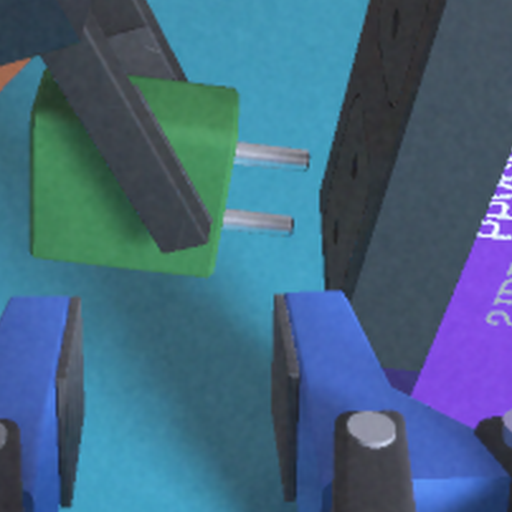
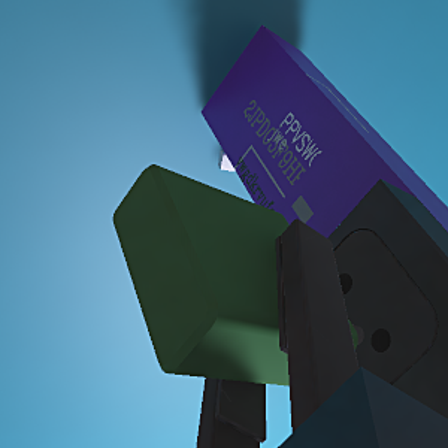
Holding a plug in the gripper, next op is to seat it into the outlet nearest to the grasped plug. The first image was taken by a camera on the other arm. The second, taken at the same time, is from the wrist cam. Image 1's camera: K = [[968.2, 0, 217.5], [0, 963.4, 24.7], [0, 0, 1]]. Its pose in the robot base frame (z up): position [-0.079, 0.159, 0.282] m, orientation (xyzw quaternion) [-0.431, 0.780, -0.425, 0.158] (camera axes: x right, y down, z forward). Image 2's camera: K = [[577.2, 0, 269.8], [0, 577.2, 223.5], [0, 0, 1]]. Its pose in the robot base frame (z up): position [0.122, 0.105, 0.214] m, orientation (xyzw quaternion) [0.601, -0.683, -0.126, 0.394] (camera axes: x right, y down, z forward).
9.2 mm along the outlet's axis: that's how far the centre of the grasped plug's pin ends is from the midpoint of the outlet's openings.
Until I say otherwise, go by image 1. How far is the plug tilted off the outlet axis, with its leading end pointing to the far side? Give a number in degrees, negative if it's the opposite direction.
0
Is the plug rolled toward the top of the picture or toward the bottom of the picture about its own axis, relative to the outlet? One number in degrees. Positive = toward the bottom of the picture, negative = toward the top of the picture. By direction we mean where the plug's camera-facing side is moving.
0
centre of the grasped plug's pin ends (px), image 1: (300, 195)
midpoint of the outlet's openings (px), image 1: (345, 200)
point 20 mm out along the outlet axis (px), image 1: (246, 188)
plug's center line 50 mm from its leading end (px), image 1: (52, 165)
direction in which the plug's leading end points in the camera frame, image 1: [0.99, 0.12, 0.03]
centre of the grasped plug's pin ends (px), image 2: (338, 305)
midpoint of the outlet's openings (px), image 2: (361, 310)
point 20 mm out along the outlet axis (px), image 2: (308, 297)
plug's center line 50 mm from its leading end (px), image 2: (168, 260)
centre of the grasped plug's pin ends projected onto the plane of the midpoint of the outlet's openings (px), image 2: (361, 311)
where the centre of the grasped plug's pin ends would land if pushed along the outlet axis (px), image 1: (345, 200)
